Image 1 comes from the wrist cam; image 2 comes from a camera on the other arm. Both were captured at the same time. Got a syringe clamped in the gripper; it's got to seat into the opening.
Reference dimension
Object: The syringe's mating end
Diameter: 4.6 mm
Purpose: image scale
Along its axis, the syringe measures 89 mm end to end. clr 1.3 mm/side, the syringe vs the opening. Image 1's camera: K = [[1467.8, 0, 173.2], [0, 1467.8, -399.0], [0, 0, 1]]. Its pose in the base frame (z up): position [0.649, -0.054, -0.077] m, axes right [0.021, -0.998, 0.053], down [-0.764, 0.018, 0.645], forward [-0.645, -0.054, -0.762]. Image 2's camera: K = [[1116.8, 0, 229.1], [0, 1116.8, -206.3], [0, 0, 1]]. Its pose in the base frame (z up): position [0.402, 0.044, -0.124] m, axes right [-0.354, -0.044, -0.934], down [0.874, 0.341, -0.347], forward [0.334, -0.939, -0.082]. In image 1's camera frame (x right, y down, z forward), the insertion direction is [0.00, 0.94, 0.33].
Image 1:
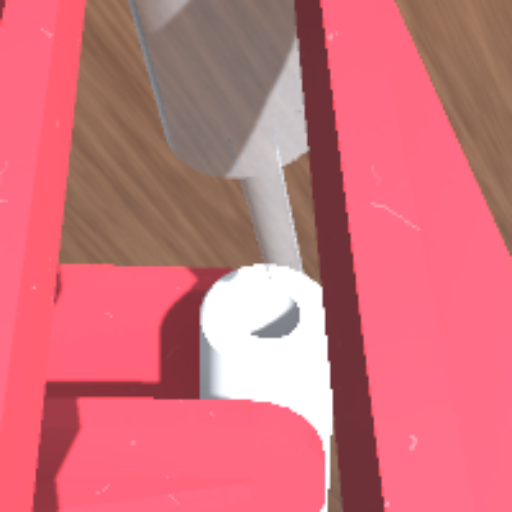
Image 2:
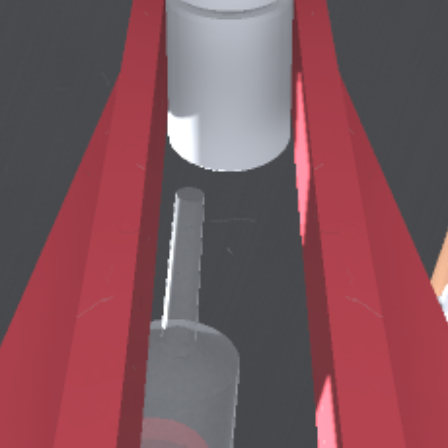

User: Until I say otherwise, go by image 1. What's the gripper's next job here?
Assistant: Tilt the syringe's tail end 11° to the right and 6° further from the camera, pivoting on its tip. Shift the syringe 1.8 mm to the left and 4.9 mm further from the camera. Then guide it straight in.
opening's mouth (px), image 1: (268, 313)
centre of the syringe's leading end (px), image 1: (286, 275)
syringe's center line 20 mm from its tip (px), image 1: (251, 133)
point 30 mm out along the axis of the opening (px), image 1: (274, 87)
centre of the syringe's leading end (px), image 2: (190, 194)
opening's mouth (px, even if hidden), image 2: (229, 133)
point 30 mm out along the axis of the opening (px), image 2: (229, 323)
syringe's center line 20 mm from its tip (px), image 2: (178, 338)
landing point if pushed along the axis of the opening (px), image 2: (189, 127)
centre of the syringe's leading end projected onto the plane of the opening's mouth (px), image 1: (283, 350)
